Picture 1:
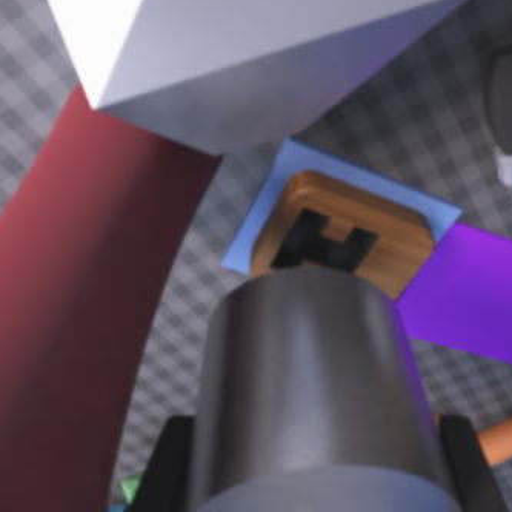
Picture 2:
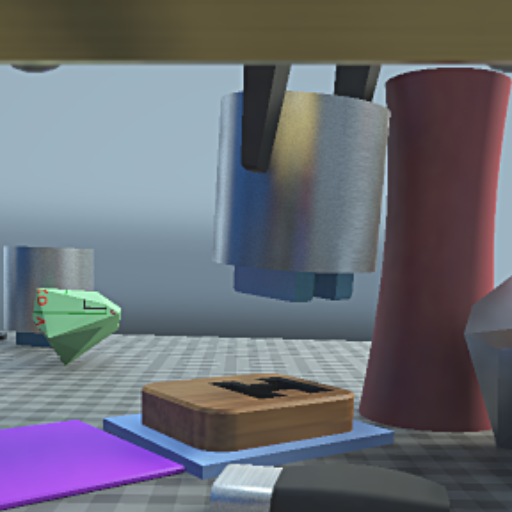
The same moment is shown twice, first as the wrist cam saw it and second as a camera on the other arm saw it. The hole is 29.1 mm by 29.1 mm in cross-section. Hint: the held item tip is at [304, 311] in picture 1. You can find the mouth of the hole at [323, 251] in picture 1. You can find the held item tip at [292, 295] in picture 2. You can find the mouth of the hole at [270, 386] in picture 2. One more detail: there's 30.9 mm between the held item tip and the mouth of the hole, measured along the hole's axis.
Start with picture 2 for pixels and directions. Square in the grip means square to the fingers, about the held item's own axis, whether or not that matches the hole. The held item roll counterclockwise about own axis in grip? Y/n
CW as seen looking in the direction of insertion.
No

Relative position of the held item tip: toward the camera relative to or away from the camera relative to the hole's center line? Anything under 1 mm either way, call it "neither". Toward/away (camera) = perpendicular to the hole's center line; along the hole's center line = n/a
Away

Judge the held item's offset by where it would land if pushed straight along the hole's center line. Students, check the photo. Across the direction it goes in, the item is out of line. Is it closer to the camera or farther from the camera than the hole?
Farther

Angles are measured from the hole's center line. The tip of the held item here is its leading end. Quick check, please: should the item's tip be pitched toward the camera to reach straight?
Yes

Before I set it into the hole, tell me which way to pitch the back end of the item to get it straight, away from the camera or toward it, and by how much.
Away from the camera by 4°

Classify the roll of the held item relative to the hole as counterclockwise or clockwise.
Counterclockwise
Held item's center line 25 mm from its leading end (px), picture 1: [311, 382]
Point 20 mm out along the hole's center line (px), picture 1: [326, 292]
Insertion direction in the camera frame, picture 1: [-0.05, -0.50, 0.86]
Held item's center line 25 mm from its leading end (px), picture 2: [297, 221]
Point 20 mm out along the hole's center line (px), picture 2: [272, 328]
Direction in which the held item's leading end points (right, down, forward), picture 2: [-0.07, 0.99, 0.16]
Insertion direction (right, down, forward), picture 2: [-0.03, 0.99, 0.10]
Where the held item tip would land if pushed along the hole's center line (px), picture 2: [289, 384]
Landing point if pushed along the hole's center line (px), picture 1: [302, 244]

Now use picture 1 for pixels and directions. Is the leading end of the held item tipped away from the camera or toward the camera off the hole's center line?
Away
